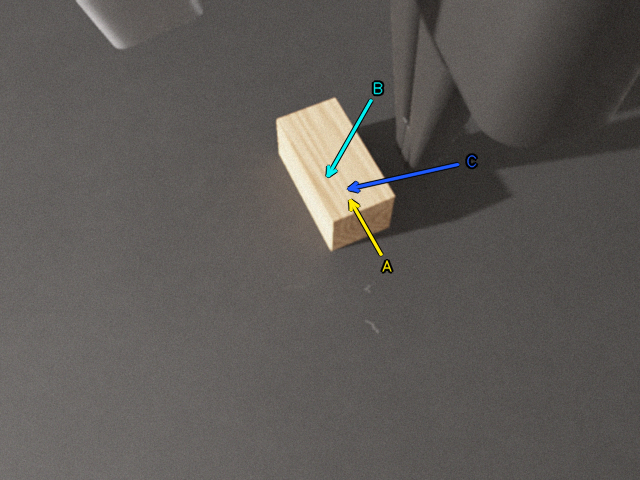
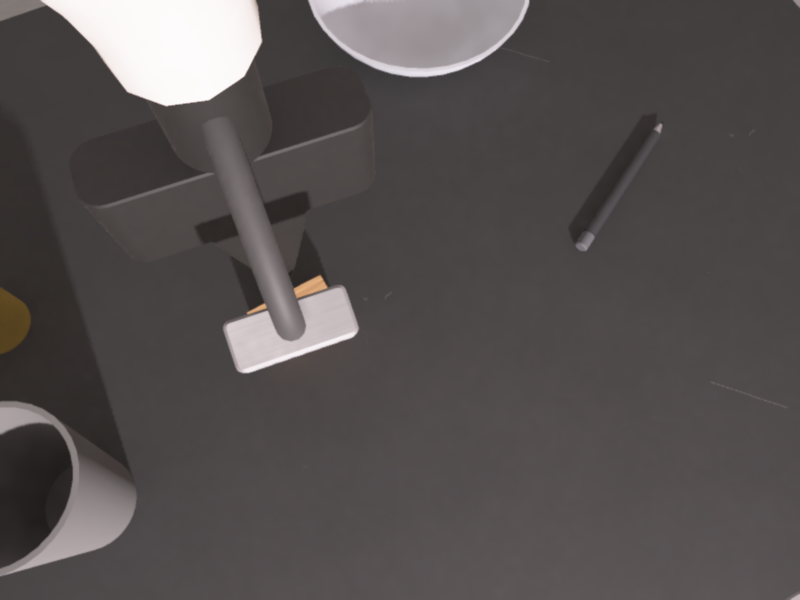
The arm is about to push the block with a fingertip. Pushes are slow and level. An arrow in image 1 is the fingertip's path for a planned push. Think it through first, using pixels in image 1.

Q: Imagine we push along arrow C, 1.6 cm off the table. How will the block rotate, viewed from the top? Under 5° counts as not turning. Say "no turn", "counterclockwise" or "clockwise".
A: Center of mass: (333, 173)
Path: (457, 164) to (349, 188)
Looking along the push, its line passes 1.1 cm left of the center of mass.
Pushing on the left turns it clockwise.
Answer: clockwise
